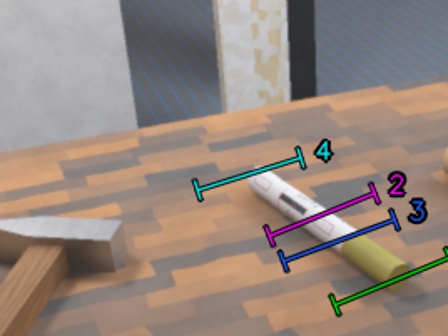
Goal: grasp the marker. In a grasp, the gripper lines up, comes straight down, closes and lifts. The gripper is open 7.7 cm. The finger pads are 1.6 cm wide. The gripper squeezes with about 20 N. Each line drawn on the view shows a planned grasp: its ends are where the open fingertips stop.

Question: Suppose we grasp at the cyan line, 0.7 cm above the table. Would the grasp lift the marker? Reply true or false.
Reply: false
